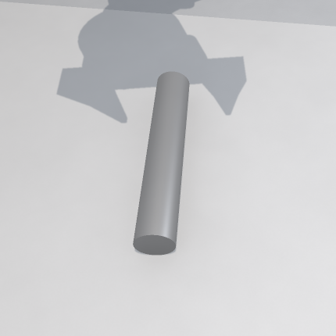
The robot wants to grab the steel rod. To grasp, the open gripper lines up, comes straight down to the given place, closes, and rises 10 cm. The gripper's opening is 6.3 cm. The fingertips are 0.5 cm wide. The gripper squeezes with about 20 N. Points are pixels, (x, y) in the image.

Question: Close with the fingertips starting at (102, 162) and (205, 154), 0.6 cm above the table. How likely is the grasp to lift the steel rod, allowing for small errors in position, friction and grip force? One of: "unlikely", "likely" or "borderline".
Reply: likely
